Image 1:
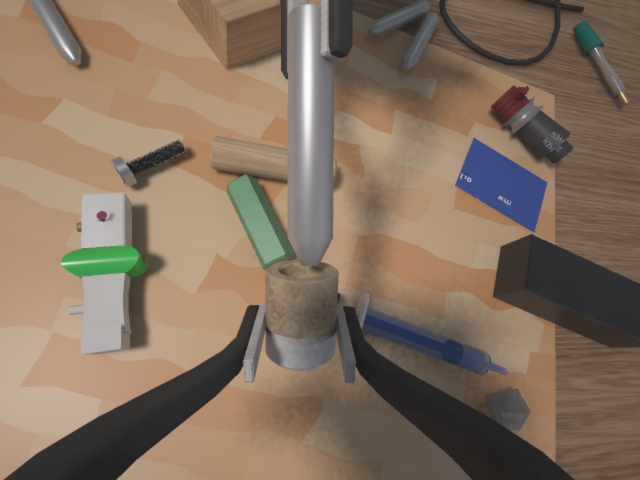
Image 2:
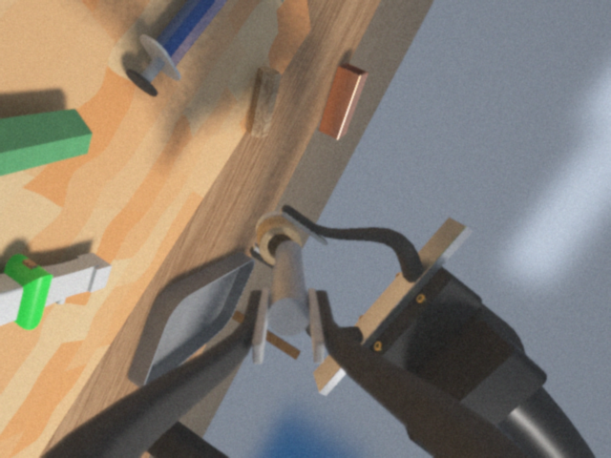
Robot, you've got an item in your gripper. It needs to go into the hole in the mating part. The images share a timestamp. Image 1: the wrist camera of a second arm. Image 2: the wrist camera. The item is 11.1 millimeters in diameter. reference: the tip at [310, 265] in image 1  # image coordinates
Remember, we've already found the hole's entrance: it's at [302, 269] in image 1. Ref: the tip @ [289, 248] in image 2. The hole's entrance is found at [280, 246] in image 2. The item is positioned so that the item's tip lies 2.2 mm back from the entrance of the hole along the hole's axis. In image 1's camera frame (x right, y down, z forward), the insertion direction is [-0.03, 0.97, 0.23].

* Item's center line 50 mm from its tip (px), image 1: [311, 56]
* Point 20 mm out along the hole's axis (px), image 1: [304, 190]
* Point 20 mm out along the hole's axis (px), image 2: [287, 266]
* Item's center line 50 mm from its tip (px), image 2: [288, 301]
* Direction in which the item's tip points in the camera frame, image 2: [-0.04, -0.25, 0.97]
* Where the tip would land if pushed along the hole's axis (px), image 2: [288, 246]
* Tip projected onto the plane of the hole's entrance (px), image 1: [310, 273]
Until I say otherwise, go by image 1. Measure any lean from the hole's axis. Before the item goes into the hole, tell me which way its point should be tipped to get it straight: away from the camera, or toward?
Away
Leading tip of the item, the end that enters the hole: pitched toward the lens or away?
Toward the lens
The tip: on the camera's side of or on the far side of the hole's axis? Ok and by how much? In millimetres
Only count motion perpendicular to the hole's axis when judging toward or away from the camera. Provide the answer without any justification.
Camera's side, 3 mm
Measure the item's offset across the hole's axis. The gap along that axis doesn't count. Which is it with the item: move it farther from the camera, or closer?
Move it farther from the camera, 3 mm.
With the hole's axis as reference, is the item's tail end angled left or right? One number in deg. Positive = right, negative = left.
-1
